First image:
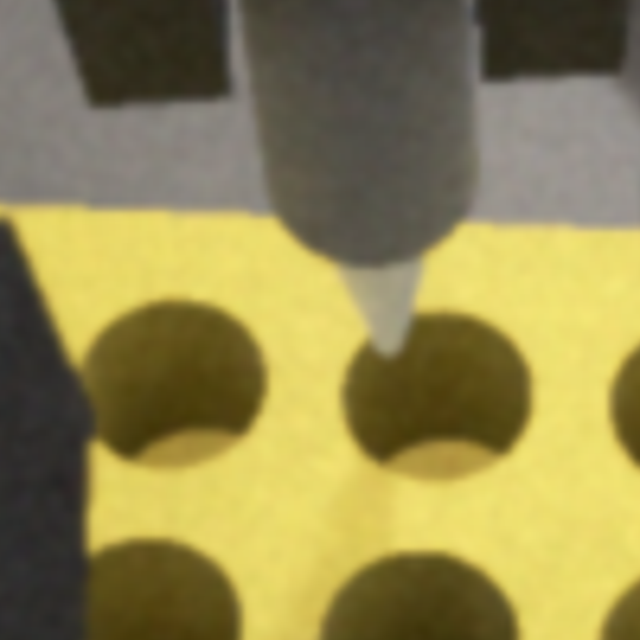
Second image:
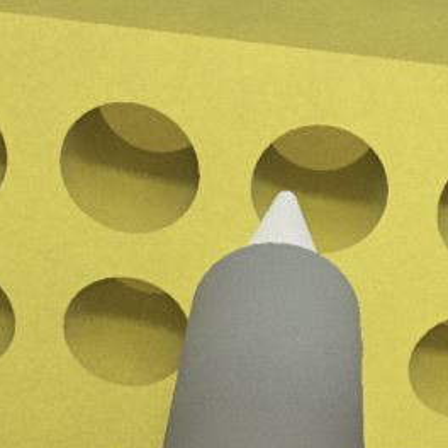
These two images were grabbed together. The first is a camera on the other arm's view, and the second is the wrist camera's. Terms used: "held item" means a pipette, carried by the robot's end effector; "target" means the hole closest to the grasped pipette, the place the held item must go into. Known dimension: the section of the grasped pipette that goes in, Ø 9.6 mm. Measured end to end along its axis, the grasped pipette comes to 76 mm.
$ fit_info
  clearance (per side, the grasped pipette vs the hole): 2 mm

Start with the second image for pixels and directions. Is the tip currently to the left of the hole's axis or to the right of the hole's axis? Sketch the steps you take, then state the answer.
Tip at [285, 200], hole at [319, 191]
Gap along the axis ≈ 5.4 mm
Pushed straight in, it lands at [288, 177]
Its miss has a component of 32.3 px to the left
Scale that way ≈ 10.19 px/mm
Offset = 32.3 / 10.19 = 3.2 mm
Answer: Left
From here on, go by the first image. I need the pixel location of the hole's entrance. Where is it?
[437, 394]
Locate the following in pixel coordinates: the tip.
[388, 341]
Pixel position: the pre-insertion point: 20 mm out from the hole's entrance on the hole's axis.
[426, 250]
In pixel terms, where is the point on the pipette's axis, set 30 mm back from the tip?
[365, 104]
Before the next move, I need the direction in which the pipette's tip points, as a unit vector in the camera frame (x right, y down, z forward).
[0.01, 0.49, 0.87]
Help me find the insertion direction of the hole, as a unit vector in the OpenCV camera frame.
[0.01, 0.49, 0.87]
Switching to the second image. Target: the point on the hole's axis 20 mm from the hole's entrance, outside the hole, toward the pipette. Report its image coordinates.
[316, 291]
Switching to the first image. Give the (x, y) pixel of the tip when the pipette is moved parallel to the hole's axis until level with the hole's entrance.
[392, 378]
